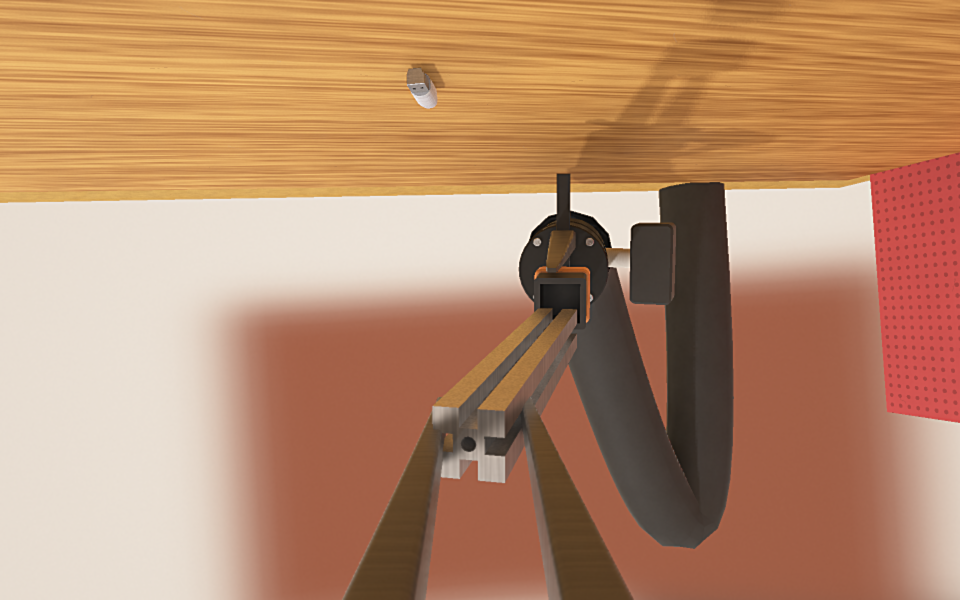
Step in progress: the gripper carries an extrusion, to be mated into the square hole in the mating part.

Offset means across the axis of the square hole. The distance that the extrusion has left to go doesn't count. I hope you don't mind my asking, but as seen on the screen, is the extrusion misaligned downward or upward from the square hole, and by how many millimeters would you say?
Downward, 6.3 mm
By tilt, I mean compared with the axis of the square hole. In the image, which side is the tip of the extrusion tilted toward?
Right
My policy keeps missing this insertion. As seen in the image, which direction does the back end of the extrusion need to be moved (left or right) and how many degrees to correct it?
Right, 5 degrees
